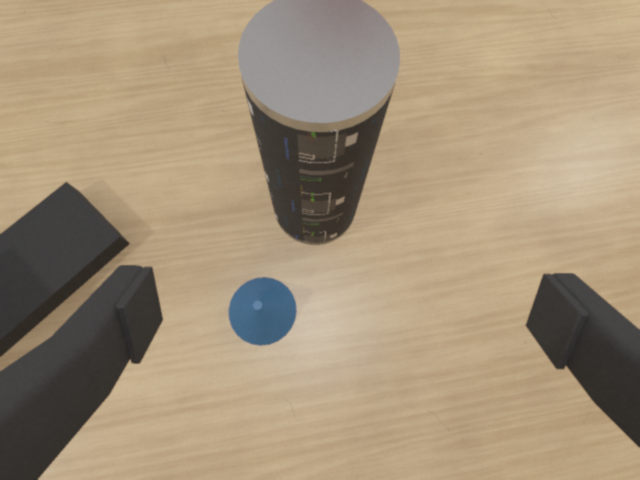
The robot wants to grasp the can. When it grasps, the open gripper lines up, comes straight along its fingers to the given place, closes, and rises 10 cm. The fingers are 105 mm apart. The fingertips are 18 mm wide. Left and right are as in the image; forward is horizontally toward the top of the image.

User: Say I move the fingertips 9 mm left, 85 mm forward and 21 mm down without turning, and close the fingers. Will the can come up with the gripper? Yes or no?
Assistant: Yes

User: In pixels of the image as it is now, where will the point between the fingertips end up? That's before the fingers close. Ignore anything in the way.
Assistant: [315, 89]

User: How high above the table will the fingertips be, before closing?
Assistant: 109 mm
